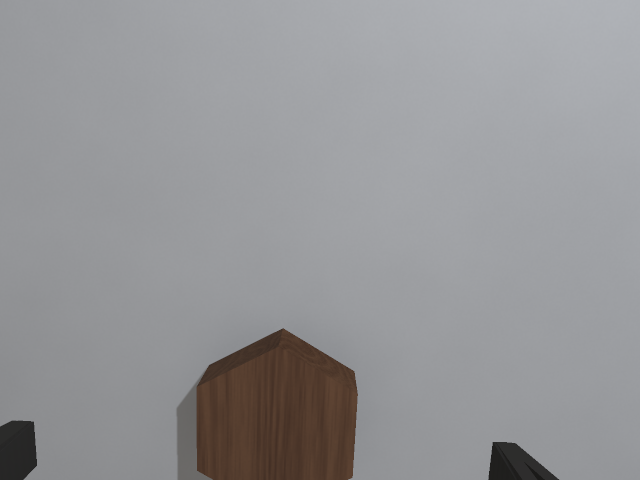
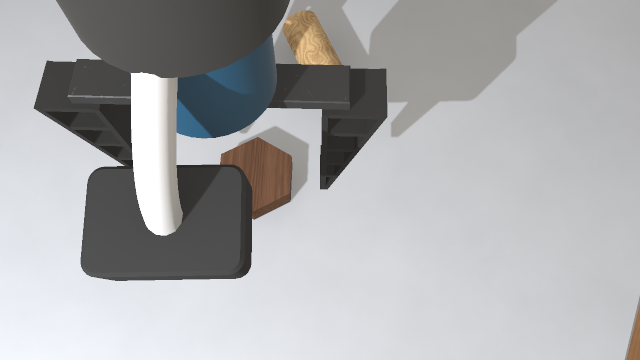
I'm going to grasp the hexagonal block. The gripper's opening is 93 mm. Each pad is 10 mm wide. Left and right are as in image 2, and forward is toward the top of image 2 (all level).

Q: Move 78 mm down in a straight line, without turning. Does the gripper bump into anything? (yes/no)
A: yes
